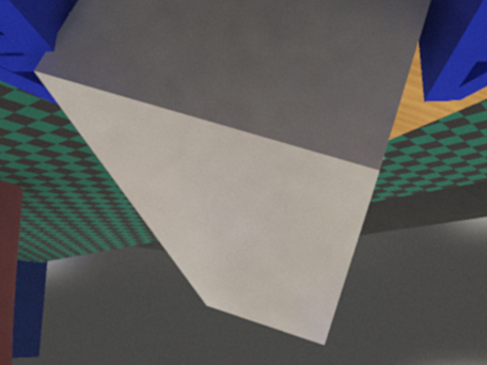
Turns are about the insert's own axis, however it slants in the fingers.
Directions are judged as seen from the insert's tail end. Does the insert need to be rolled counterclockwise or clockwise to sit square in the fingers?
Counterclockwise
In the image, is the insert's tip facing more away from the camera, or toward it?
Away
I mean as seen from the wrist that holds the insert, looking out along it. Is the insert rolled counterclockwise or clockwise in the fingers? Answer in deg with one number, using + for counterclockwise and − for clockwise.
-20
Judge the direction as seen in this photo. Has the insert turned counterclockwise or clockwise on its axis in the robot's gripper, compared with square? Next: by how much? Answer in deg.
20 degrees clockwise
